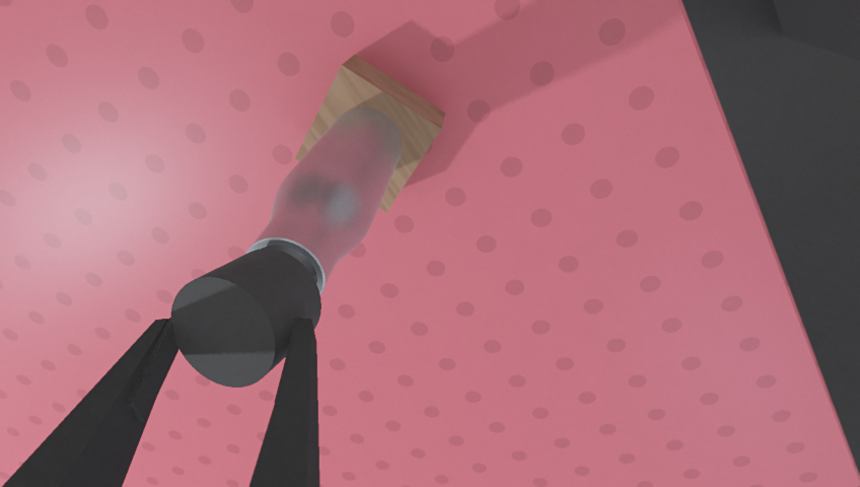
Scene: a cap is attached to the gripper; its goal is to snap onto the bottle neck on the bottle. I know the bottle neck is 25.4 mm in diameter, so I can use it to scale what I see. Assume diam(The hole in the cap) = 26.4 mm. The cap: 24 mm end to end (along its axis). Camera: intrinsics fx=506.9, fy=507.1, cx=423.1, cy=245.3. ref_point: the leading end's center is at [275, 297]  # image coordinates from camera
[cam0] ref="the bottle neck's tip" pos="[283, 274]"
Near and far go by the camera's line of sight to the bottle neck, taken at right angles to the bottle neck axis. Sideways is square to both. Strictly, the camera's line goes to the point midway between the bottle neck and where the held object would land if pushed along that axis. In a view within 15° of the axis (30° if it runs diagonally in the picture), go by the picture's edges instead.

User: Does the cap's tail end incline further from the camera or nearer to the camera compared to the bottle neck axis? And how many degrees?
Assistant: 6° nearer

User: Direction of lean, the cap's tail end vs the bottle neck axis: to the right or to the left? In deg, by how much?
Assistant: 15° left

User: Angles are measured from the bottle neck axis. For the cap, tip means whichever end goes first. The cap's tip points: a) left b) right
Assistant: b
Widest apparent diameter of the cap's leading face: 102 px
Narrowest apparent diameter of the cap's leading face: 82 px
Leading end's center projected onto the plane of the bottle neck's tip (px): [287, 277]
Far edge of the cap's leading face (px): [252, 330]
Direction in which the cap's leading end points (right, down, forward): [0.27, -0.28, 0.92]
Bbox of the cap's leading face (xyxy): [231, 248, 321, 343]
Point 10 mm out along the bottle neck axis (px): [271, 294]
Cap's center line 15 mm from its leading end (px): [243, 318]
